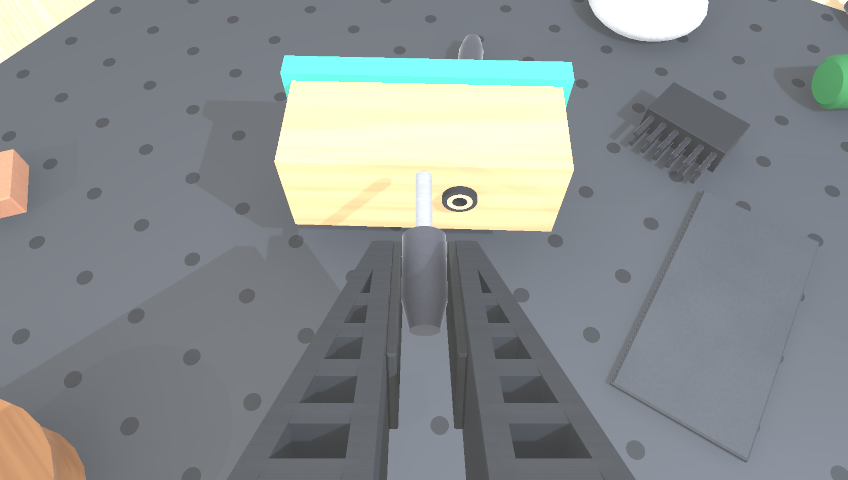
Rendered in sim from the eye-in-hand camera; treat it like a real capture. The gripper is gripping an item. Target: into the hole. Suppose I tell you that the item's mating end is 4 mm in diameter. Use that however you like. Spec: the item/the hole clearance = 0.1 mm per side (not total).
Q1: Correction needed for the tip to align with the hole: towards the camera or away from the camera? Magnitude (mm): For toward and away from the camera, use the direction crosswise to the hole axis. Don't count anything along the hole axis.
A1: away, 19 mm
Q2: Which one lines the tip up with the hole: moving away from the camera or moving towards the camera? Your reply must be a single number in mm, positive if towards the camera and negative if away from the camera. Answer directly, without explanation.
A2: -19
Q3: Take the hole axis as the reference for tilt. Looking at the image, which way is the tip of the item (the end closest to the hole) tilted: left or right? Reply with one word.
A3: left
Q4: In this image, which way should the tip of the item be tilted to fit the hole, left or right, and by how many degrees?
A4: Right, 2 degrees
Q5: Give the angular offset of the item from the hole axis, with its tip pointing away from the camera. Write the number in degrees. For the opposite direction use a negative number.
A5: -1
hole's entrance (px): [459, 202]
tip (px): [423, 174]
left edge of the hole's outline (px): [452, 202]
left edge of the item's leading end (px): [417, 174]
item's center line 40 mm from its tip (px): [424, 328]
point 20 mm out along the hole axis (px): [459, 265]
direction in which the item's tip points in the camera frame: [0.00, -0.86, 0.51]
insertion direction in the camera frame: [0.04, -0.85, 0.52]
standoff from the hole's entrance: 5 mm
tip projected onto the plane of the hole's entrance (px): [424, 158]
